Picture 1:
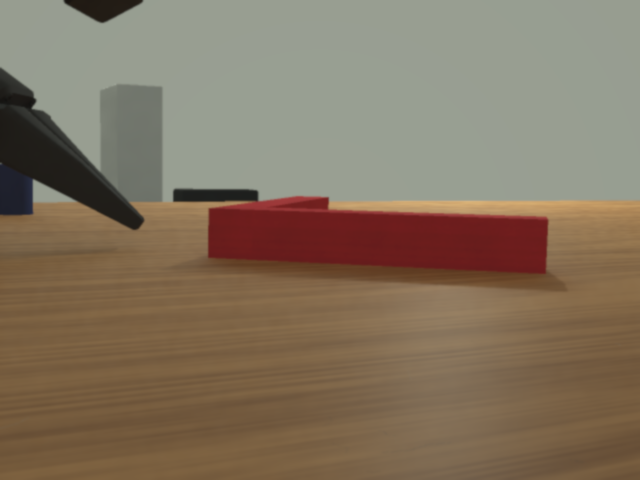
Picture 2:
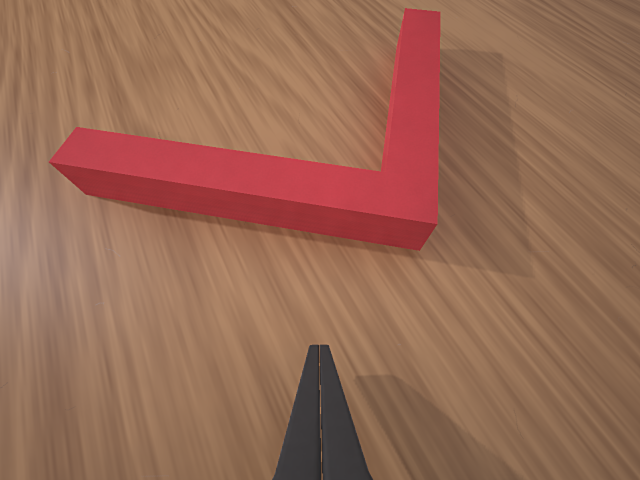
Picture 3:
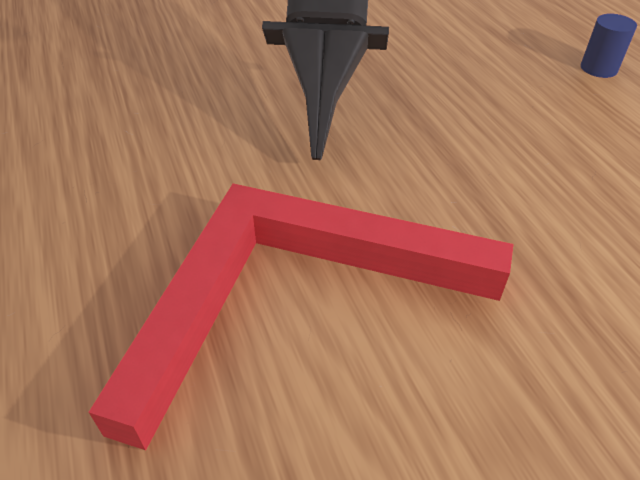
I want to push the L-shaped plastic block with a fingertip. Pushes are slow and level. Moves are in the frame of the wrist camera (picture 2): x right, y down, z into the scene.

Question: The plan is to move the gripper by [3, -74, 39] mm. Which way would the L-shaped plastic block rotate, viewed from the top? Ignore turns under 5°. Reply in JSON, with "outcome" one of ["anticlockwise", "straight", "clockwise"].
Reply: {"outcome": "straight"}
